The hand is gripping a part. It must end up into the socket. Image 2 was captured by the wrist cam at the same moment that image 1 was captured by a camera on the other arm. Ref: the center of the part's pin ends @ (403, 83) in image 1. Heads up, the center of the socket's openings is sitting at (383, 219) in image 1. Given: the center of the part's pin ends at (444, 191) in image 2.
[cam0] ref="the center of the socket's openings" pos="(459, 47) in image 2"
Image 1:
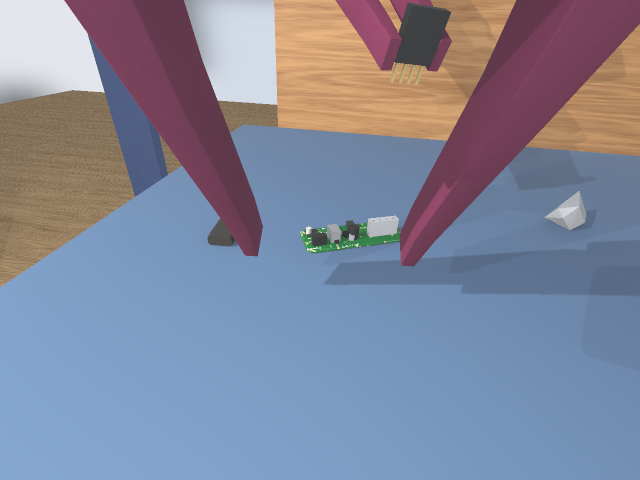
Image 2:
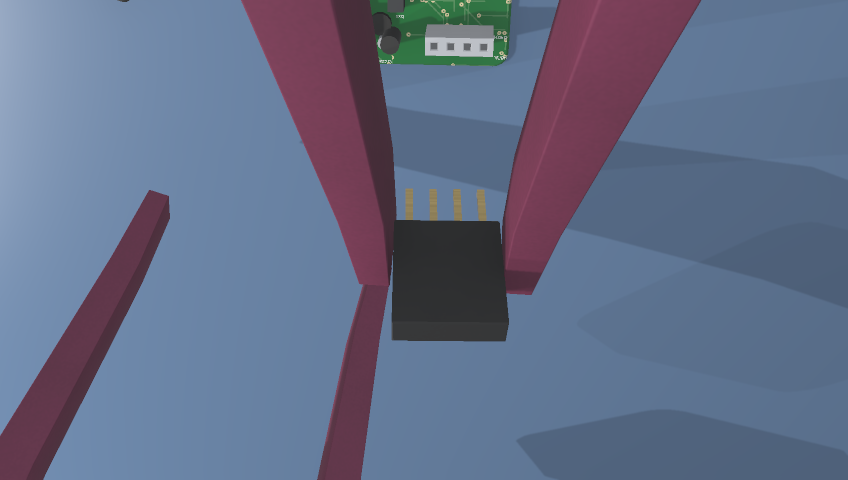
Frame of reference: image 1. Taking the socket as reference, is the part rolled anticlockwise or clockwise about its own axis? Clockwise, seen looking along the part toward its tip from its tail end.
Clockwise
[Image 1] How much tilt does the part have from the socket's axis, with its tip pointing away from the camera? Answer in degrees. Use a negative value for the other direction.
11
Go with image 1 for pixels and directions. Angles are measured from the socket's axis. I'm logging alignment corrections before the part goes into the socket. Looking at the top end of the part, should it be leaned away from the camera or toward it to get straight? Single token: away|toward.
away
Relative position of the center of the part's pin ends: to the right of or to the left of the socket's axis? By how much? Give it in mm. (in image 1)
Left, 1.0 mm
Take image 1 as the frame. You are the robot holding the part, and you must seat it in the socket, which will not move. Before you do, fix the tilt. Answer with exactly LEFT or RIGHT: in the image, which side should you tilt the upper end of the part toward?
LEFT
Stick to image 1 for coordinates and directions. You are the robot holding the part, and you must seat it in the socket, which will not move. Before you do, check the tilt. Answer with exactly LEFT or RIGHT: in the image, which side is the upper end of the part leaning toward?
RIGHT
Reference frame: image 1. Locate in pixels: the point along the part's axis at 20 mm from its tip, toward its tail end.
(417, 44)
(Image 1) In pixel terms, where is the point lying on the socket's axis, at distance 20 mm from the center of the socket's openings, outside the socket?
(387, 193)
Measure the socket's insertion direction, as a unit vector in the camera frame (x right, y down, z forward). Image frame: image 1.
[-0.04, 0.84, 0.54]
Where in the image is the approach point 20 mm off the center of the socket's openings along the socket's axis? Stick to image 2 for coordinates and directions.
(457, 72)
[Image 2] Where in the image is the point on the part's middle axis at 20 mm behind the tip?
(447, 264)
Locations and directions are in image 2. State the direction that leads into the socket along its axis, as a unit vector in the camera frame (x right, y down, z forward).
[0.06, -0.56, 0.82]
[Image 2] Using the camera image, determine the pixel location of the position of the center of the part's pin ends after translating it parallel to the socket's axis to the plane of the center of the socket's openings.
(456, 45)
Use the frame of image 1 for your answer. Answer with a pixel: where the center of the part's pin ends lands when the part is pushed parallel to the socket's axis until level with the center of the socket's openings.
(382, 218)
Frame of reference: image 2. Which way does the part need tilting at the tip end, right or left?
Right
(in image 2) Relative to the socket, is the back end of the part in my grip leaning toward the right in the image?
Yes
